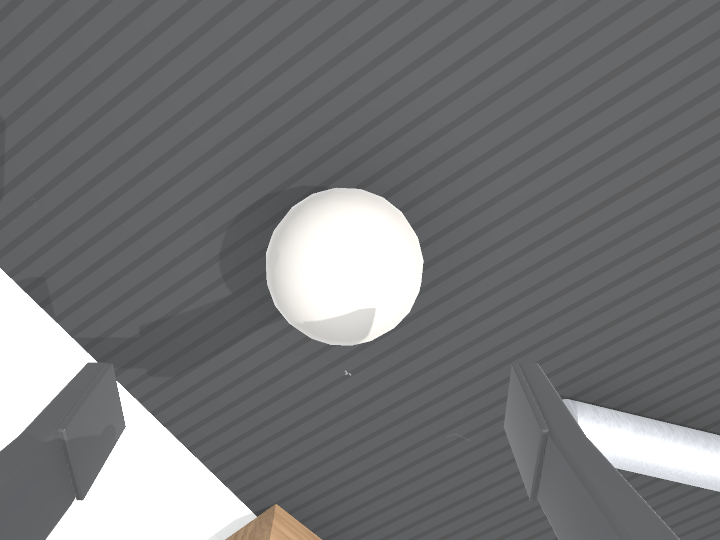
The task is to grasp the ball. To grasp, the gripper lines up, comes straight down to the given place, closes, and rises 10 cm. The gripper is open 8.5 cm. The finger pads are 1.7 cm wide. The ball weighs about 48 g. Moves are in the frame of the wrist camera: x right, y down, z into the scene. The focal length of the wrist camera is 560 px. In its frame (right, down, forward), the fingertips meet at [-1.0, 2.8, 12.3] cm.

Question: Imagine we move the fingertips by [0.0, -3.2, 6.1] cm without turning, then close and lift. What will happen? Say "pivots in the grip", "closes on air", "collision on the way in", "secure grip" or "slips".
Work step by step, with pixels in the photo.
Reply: Open fingertips: [200, 254] and [458, 255]
Their height above the table: 3.3 cm
Way in: clear.
The fingers overlap it by 2.1 cm from their tips.
Width at the pads: 5.1 cm
Once gripped, the pads press on it about 10° from head-on.
Weight: about 48 g
Center of mass: [344, 266], 0.7 cm horizontally from the middle of where it's gripped
The pads can hold that.
Answer: secure grip
